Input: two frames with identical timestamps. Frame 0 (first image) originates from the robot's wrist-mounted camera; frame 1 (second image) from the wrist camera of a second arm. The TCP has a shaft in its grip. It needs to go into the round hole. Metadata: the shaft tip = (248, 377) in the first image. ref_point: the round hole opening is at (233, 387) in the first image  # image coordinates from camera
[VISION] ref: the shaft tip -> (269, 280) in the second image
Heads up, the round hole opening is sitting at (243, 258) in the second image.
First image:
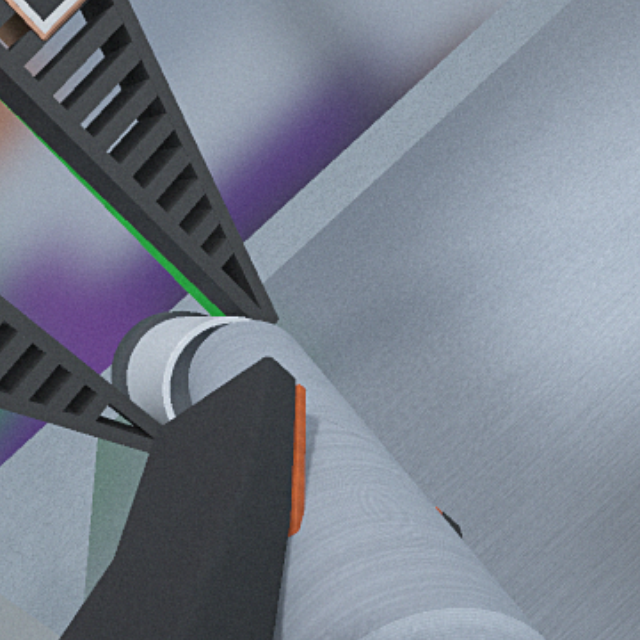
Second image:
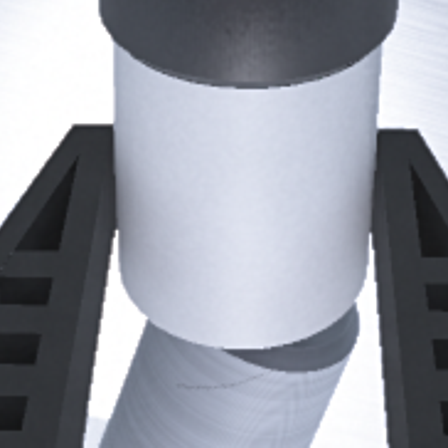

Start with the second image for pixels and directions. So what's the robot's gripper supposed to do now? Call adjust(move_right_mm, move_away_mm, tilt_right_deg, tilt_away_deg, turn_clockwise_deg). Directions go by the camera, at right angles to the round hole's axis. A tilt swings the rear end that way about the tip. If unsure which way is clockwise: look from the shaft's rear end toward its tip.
adjust(-3.5, 0.0, 17, 2, 0)
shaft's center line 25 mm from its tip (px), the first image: (266, 412)
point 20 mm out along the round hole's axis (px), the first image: (267, 395)
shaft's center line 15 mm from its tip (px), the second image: (234, 368)
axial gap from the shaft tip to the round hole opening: 3.6 mm
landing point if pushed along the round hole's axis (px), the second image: (270, 258)
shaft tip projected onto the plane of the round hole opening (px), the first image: (242, 376)
